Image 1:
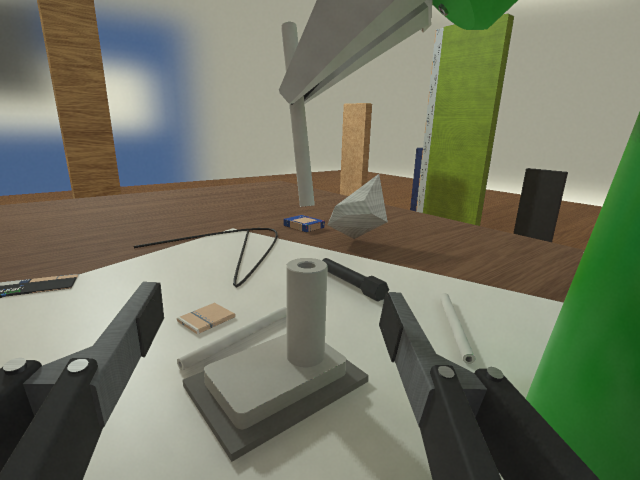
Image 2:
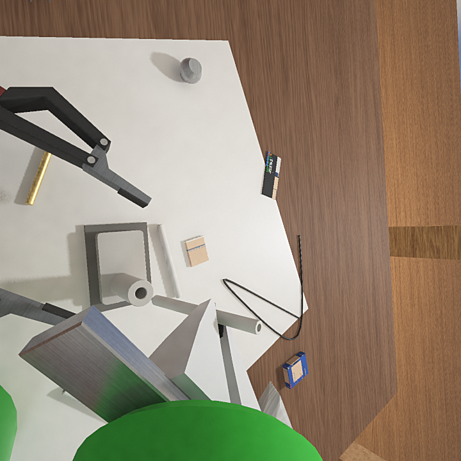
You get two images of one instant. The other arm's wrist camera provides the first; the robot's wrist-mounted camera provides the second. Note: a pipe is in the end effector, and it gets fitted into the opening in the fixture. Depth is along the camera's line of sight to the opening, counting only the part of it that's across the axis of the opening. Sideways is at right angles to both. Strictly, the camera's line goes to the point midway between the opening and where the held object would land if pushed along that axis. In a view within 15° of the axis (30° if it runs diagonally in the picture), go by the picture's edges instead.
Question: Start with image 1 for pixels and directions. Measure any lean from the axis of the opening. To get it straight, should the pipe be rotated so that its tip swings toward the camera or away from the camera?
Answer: Away from the camera
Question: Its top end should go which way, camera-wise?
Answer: Toward the camera.
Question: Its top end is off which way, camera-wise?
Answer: Away from the camera.
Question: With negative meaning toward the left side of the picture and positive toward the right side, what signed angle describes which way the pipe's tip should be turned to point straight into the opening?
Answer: -6.7°
